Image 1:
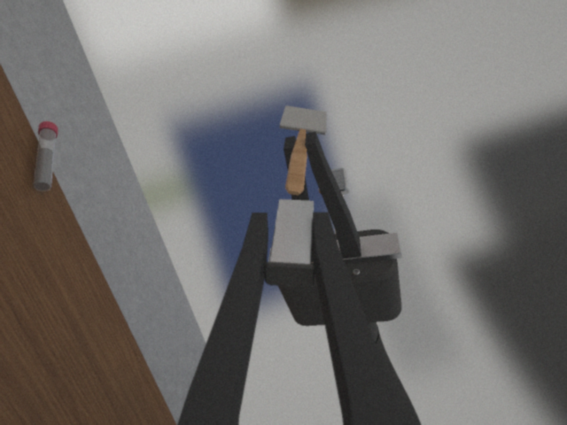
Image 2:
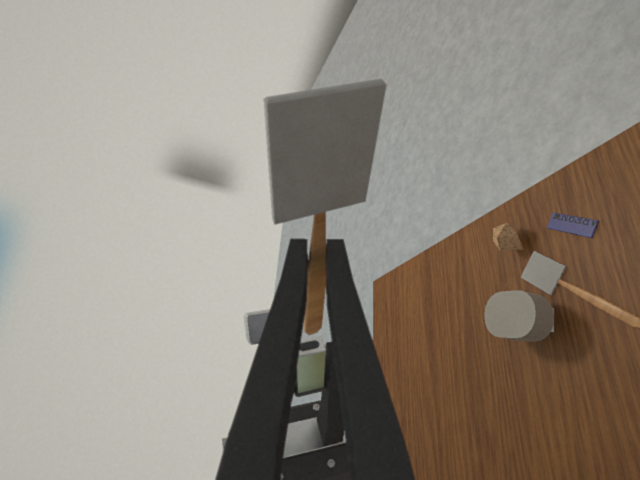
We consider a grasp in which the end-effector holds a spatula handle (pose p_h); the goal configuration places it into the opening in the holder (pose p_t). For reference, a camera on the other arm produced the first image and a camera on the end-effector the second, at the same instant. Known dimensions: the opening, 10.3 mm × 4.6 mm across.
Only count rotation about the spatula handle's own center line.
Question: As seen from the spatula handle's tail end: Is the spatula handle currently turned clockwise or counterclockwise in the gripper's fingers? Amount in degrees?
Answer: 22° counterclockwise

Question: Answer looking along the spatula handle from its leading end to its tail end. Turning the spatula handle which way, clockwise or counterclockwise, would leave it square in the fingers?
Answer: Counterclockwise
